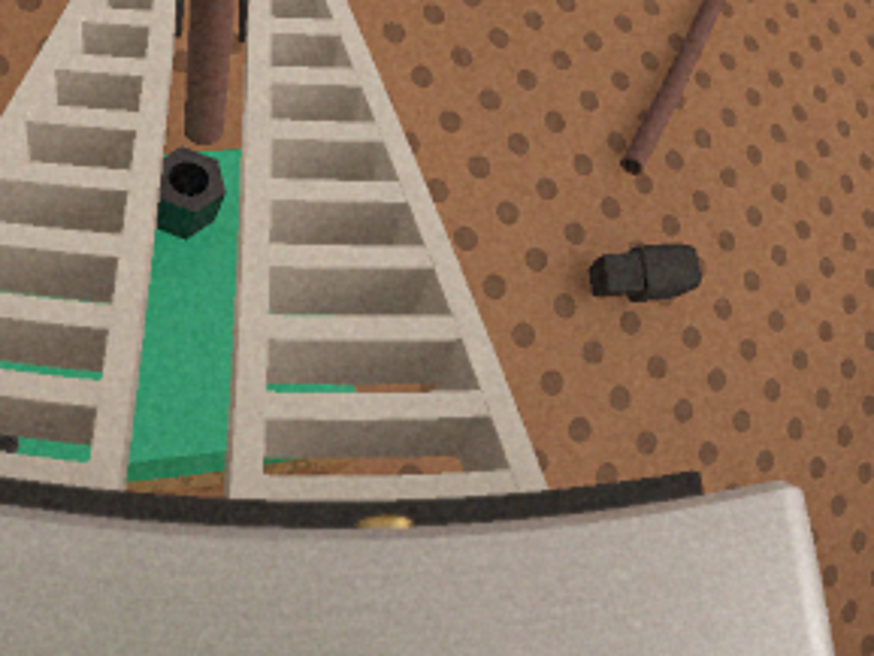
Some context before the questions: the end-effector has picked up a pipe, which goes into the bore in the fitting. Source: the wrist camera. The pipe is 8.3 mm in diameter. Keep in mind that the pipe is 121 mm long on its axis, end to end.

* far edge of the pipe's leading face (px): (208, 115)

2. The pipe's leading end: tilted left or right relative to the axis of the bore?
right

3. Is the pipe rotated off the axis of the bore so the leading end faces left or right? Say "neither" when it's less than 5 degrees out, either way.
right
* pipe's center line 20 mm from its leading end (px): (208, 66)
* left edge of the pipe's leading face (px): (184, 126)
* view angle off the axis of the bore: 34 degrees
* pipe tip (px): (203, 130)
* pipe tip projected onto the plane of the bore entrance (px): (188, 178)
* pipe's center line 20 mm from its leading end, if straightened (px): (222, 71)
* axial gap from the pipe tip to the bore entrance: 19.2 mm
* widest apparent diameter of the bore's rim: 41 px
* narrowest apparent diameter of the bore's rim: 33 px
